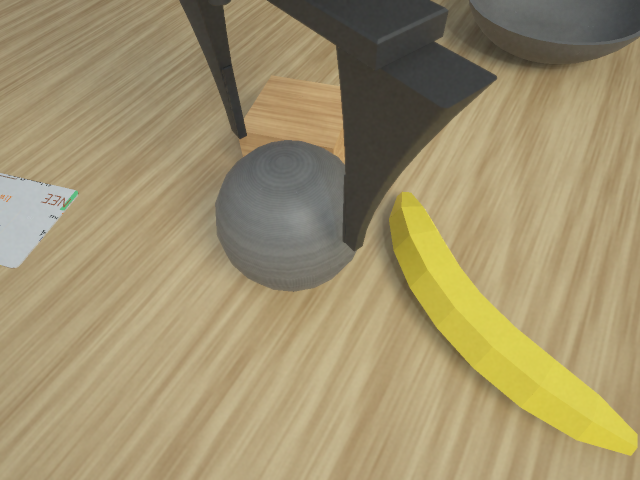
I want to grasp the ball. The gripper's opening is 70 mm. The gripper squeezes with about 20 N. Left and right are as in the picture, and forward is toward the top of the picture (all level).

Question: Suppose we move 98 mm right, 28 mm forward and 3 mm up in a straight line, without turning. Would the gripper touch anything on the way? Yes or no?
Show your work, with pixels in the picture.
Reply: Path of the gripper's tip: [289, 183] to [519, 126]
Height above the table: 53 mm to 55 mm
Nothing is in the way.
Answer: No
